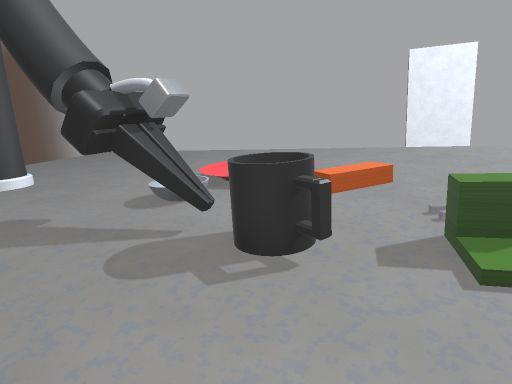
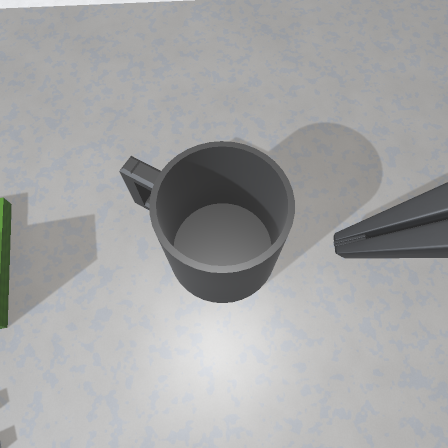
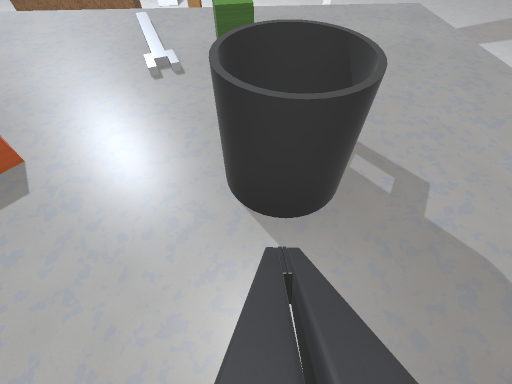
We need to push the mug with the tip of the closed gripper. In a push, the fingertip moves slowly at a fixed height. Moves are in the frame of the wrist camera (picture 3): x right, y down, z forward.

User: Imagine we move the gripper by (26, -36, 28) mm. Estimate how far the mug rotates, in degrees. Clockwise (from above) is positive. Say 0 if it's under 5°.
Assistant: -10
